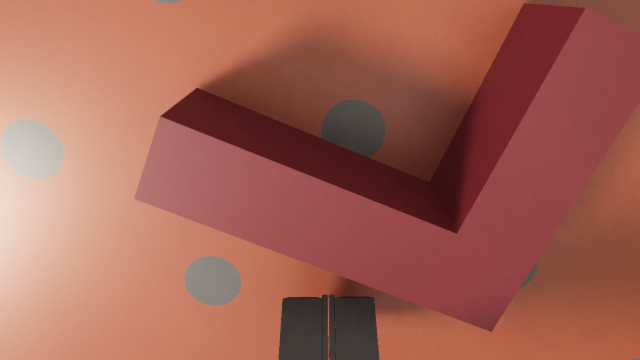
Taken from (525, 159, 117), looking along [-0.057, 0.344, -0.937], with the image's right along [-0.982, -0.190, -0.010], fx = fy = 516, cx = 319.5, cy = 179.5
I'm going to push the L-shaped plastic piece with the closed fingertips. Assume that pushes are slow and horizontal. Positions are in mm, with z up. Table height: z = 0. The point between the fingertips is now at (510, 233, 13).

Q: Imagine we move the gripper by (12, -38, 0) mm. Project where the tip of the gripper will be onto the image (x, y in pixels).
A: (306, 168)

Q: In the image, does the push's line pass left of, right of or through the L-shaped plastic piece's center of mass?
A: Left of it

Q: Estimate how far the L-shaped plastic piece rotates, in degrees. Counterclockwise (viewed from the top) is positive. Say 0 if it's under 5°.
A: -29
